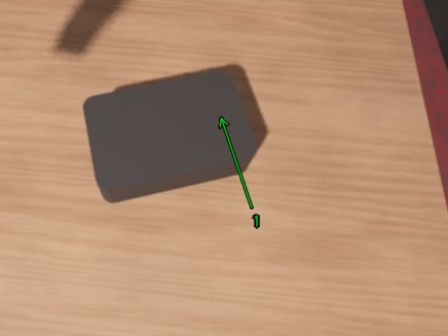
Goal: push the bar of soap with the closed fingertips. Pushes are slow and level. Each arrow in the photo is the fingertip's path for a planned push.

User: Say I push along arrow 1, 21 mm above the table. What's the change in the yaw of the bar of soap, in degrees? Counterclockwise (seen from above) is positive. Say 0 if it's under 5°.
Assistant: 36
